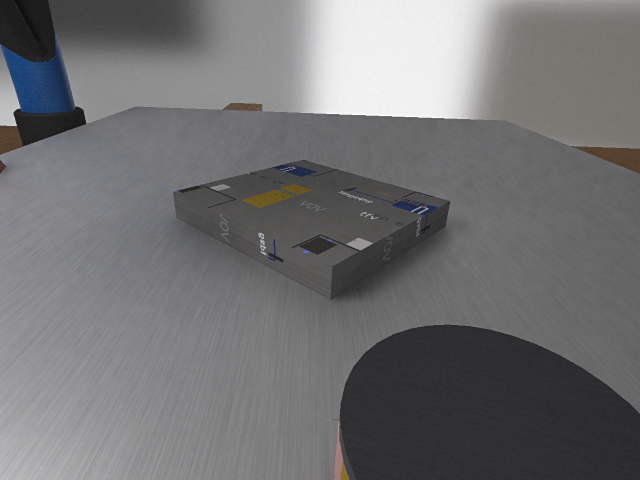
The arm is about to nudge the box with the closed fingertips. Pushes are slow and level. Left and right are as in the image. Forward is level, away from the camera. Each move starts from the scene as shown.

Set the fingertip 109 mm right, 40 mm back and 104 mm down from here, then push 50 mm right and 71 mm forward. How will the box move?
It slides, and turns counterclockwise by about 10° (seen from above).

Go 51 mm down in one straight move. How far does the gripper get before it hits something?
All the way

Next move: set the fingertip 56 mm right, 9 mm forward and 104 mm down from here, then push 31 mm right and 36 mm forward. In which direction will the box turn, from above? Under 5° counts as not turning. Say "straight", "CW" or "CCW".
CW

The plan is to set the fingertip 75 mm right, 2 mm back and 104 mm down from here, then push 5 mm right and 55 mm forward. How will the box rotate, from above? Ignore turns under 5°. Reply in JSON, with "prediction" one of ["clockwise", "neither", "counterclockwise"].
{"prediction": "clockwise"}

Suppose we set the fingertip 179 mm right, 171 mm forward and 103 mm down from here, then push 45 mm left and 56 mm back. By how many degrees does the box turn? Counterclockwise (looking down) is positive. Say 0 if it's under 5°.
19

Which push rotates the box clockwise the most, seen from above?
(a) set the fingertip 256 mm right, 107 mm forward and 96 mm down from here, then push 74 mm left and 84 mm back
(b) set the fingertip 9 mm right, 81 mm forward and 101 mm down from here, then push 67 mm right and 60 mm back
(a)
